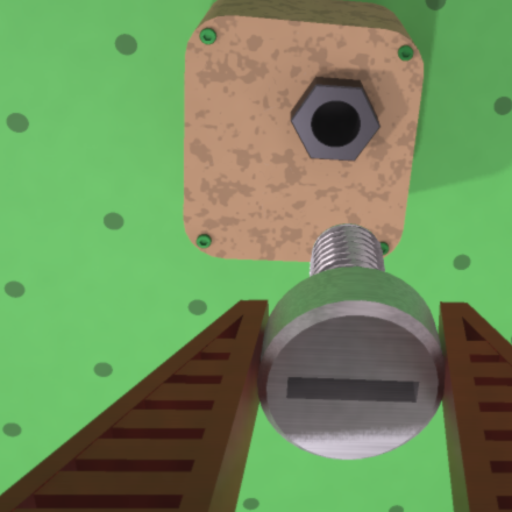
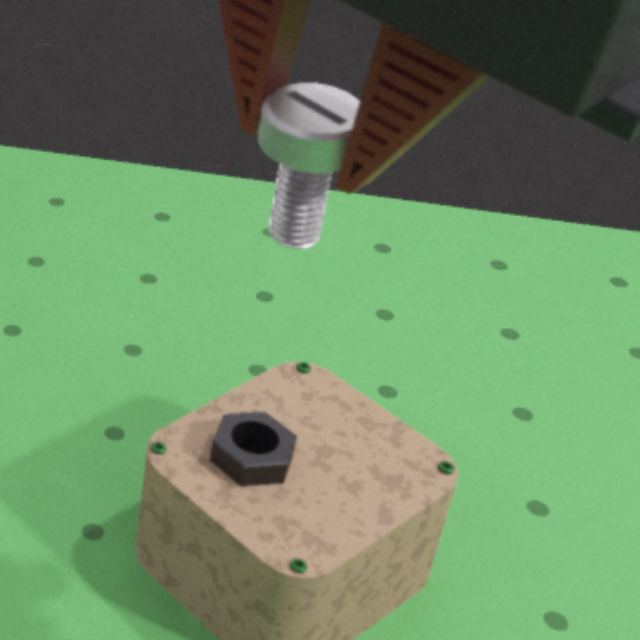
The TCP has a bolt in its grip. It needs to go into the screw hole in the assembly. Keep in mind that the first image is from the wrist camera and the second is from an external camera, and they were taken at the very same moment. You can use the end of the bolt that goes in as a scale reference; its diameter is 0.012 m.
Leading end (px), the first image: x=346, y=254
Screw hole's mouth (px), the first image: x=335, y=124
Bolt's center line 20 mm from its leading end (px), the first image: x=349, y=320
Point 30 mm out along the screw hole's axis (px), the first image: x=341, y=171
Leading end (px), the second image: x=293, y=234
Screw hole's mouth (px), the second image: x=255, y=437
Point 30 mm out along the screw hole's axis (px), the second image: x=270, y=348
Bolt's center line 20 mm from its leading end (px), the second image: x=306, y=164
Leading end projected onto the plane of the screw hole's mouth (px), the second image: x=257, y=438
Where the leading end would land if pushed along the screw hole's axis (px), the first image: x=332, y=124
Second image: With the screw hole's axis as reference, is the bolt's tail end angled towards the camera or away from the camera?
Towards
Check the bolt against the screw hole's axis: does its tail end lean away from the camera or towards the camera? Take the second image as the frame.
Towards
